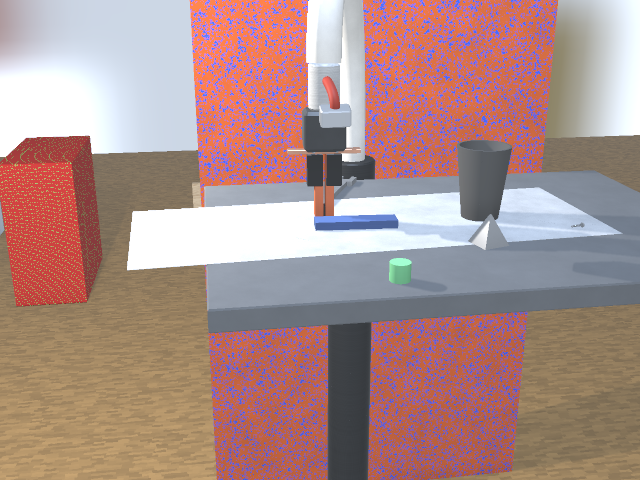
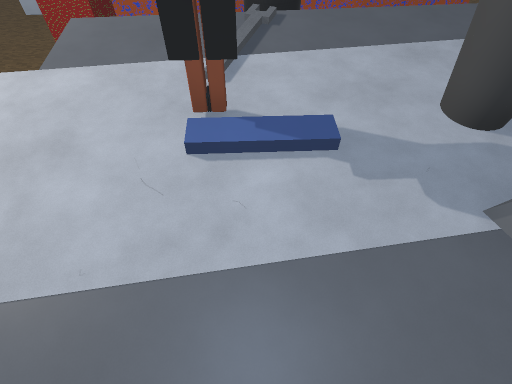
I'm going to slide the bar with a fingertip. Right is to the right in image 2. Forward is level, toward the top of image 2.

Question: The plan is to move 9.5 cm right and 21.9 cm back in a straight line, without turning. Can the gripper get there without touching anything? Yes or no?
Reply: No
